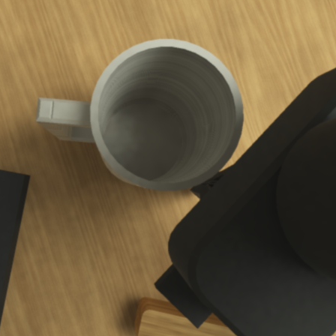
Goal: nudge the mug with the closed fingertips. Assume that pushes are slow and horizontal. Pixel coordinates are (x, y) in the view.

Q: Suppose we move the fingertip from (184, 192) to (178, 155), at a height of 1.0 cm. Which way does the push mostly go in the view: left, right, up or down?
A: up

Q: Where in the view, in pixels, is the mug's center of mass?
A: (139, 132)

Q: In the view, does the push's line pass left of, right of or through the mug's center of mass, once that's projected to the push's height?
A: Right of it

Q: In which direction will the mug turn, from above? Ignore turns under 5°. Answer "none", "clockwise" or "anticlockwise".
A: anticlockwise
